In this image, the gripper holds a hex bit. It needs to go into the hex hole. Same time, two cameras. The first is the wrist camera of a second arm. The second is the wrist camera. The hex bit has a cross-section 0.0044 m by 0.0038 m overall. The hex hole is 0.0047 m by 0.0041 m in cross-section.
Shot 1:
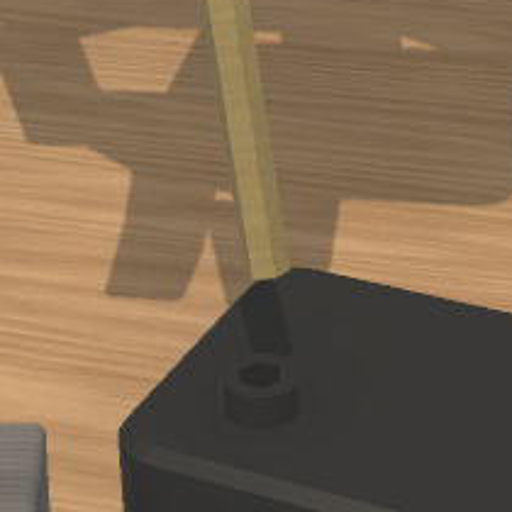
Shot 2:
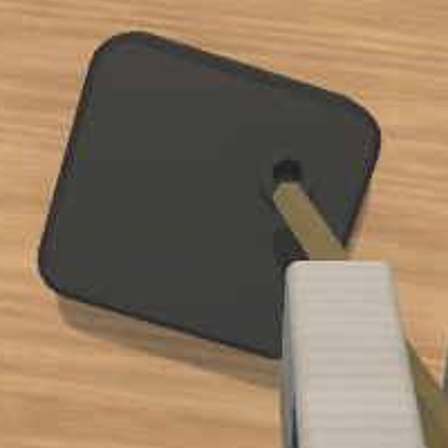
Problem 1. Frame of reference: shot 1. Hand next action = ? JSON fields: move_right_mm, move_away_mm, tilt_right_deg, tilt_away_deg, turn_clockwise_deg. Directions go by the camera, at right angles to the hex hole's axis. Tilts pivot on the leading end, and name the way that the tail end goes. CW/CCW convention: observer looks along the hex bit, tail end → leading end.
{"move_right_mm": -0.8, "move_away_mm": -1.4, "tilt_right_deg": 8, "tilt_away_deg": -13, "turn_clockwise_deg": 17}
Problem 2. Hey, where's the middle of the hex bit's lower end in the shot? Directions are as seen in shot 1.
(267, 274)
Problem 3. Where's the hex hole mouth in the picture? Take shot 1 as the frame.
(260, 375)
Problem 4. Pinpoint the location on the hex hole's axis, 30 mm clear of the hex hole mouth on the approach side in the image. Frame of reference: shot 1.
(256, 87)
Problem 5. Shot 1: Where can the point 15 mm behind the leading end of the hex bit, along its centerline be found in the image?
(243, 118)
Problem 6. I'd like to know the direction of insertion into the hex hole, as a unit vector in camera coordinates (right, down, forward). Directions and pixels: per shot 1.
[0.03, 0.78, 0.62]
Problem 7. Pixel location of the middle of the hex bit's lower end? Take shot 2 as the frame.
(287, 196)
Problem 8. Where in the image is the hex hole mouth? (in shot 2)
(287, 174)
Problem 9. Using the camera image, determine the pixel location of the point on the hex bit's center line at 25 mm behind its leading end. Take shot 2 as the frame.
(337, 270)
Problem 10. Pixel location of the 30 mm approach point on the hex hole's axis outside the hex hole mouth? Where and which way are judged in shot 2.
(303, 208)
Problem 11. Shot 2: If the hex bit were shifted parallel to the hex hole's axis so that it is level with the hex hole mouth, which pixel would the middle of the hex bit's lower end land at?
(283, 184)
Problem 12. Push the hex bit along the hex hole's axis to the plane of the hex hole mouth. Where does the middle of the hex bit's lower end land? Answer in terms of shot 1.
(268, 367)
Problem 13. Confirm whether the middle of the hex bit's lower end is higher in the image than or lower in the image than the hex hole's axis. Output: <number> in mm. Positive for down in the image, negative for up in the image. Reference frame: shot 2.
1.5
